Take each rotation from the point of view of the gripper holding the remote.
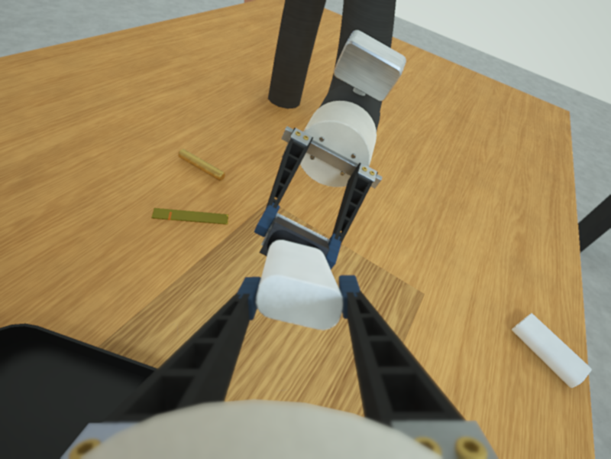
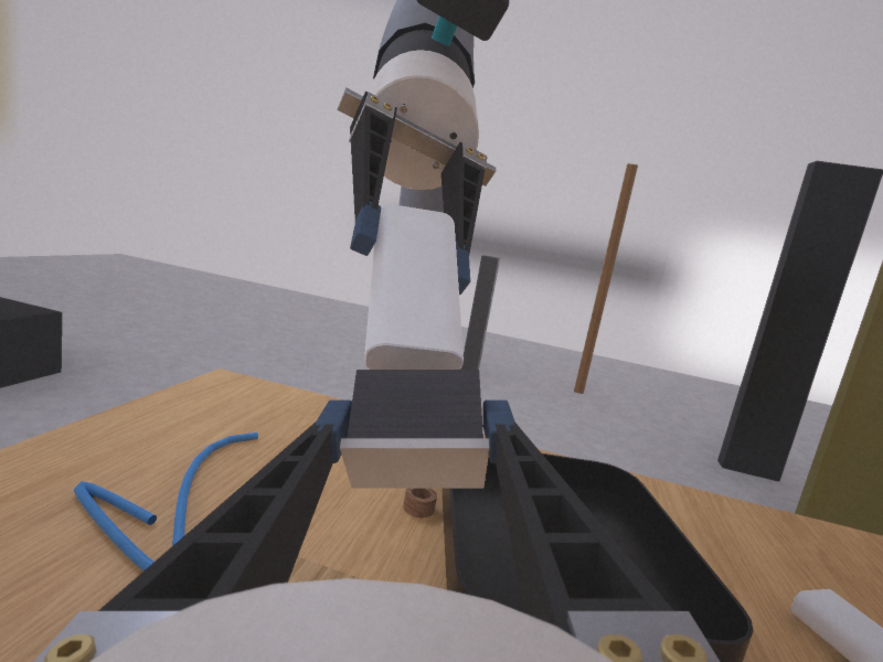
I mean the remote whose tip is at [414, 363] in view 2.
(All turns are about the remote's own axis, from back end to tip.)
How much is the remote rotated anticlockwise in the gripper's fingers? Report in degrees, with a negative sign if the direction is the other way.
-16
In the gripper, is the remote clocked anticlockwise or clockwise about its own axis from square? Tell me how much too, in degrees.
clockwise, 16°
